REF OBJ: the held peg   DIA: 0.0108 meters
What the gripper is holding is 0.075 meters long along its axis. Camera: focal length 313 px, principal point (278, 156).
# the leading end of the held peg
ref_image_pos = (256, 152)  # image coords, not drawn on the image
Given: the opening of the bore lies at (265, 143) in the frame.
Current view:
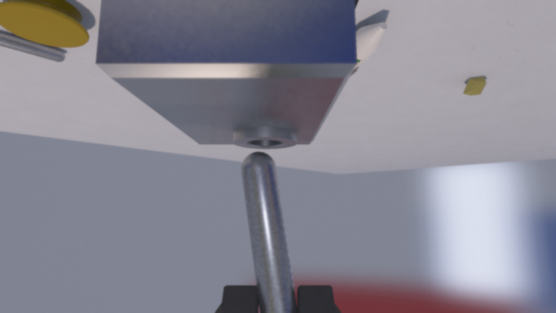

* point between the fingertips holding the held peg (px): (278, 290)
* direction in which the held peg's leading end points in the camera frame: [-0.15, -0.98, 0.15]
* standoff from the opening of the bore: 3 mm
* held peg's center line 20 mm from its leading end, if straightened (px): (255, 217)
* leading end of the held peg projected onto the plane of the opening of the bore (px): (256, 143)
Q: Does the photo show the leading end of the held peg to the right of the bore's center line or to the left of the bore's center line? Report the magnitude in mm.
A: 3 mm left
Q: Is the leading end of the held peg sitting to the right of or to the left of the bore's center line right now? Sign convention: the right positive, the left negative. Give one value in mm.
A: -3
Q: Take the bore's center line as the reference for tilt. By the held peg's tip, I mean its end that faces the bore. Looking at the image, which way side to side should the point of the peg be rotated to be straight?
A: Right
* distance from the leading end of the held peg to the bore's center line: 3 mm
